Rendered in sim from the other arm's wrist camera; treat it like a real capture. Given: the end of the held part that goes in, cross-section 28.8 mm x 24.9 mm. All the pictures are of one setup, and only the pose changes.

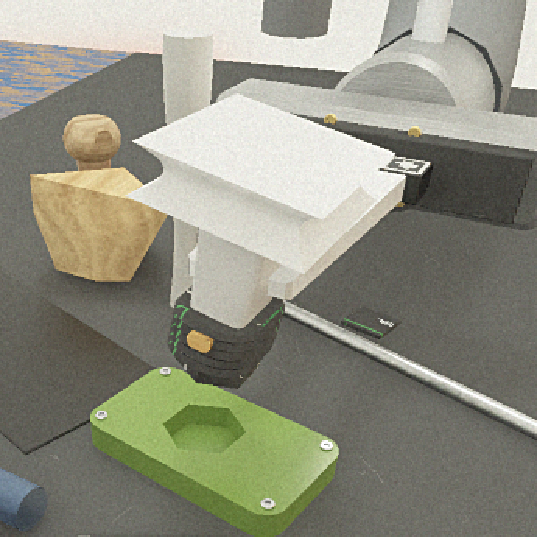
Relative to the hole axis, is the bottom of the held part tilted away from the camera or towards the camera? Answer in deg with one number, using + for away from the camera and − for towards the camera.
3
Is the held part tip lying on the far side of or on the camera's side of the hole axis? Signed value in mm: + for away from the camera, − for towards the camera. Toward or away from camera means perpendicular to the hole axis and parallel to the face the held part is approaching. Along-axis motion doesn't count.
-5.7

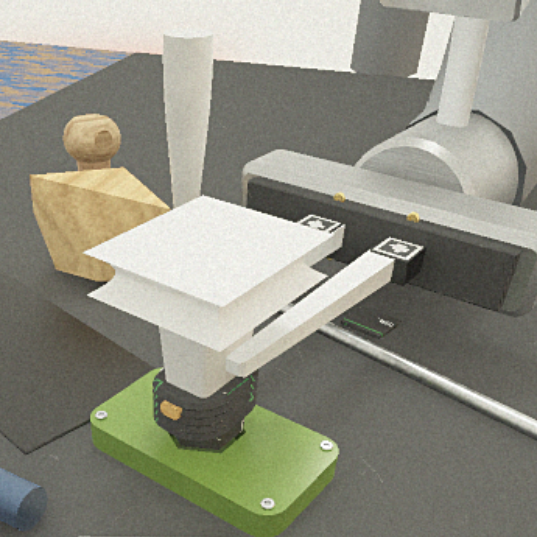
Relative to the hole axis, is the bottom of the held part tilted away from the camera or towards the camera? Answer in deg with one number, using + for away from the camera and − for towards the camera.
0
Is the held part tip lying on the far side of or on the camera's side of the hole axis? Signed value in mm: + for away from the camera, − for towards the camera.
0.0

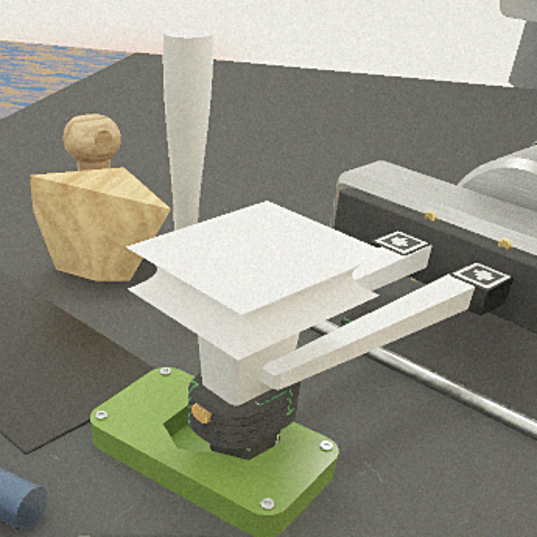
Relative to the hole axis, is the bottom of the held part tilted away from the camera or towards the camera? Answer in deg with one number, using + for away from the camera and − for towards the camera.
0
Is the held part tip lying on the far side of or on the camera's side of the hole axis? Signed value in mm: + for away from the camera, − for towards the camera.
-4.0

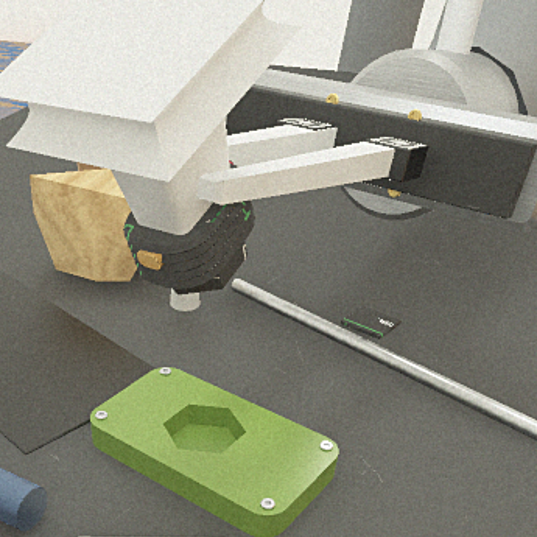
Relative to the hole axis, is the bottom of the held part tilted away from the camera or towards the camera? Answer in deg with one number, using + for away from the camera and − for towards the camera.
17
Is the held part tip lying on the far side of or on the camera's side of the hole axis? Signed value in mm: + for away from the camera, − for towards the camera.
1.8

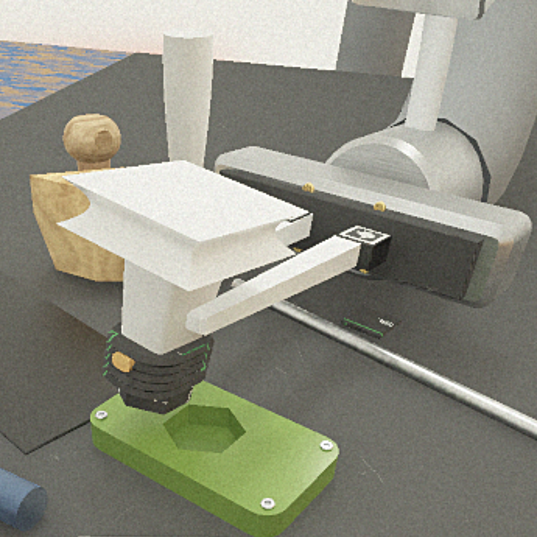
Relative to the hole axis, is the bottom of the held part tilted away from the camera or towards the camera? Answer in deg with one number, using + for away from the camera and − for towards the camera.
-4
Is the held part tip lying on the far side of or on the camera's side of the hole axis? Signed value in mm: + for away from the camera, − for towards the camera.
3.6

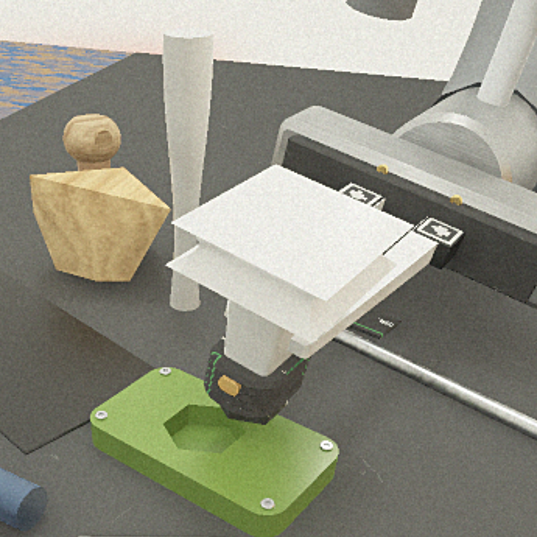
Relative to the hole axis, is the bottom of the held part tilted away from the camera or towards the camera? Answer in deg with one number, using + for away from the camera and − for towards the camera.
5
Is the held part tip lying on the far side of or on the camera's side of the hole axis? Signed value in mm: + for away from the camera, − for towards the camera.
9.3

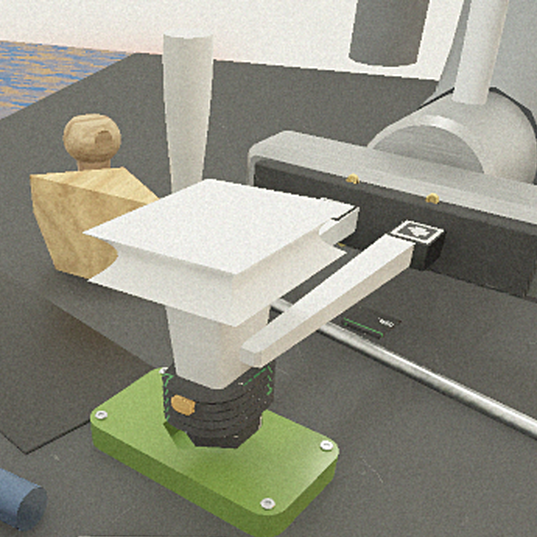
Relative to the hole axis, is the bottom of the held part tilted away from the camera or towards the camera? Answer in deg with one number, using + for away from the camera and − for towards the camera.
-3
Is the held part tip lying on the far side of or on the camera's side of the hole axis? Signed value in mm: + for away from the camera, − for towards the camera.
-14.2

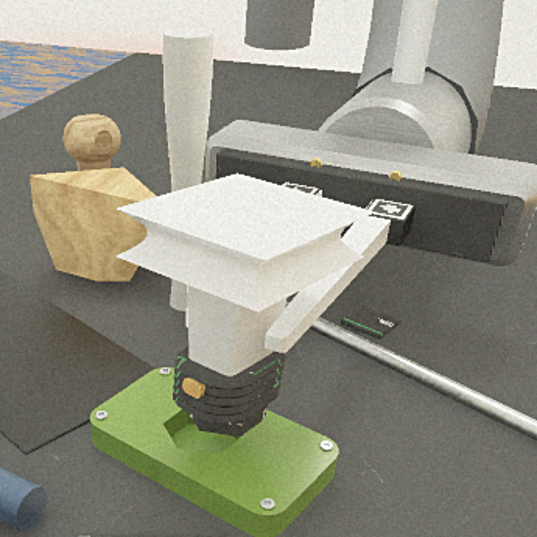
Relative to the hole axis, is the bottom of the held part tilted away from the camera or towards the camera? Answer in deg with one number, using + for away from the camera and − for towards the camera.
-5
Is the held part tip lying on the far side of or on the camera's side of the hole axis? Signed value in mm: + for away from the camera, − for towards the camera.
-6.3
